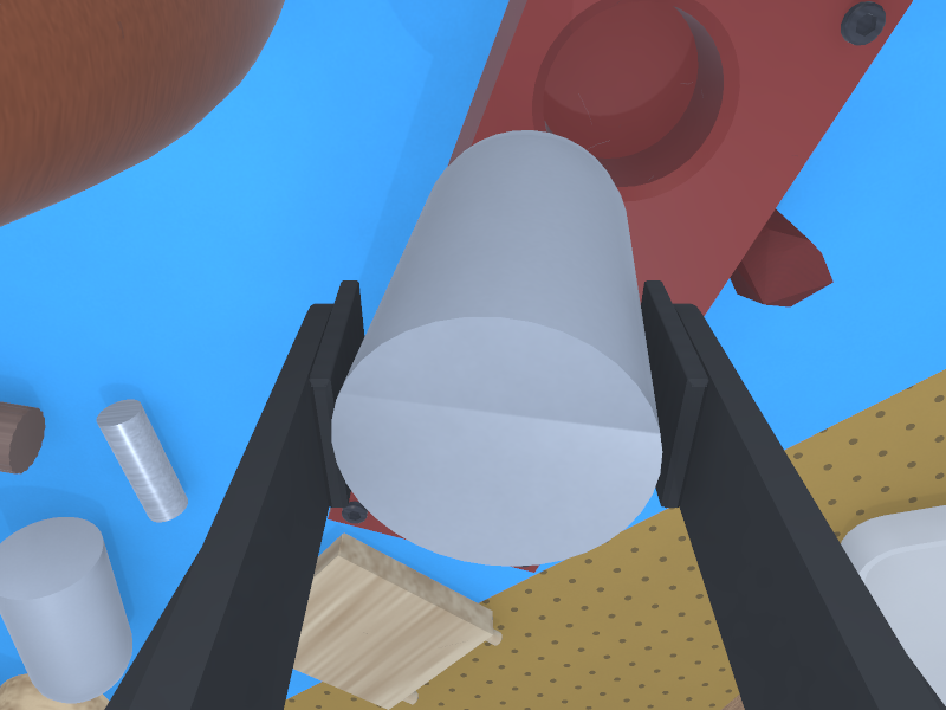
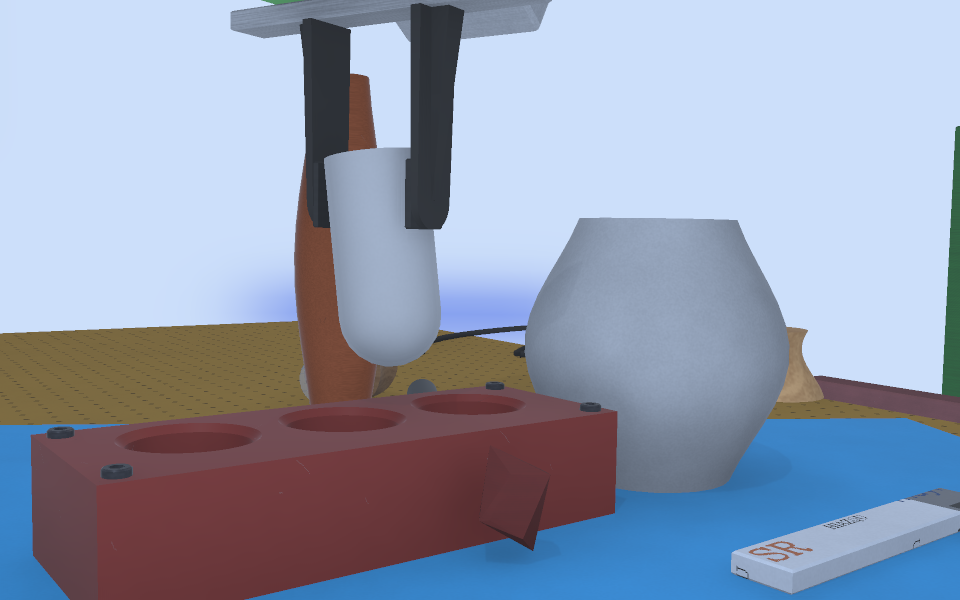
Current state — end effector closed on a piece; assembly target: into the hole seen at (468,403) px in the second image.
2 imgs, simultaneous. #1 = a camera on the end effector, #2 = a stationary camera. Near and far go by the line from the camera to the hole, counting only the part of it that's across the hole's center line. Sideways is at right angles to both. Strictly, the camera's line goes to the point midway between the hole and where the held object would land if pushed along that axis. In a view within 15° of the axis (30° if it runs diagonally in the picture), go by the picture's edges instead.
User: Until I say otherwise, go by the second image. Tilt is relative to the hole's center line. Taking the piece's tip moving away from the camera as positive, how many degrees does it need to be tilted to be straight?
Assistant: 3°

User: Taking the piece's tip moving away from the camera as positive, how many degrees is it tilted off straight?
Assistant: -3°

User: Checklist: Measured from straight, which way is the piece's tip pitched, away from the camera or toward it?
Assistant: The tip is pitched 3° toward the camera.

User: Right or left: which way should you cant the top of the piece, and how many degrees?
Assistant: Right, 6 degrees

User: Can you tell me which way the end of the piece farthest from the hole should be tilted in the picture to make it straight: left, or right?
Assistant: Right

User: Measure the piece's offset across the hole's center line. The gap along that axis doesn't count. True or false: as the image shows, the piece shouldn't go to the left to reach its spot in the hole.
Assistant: True
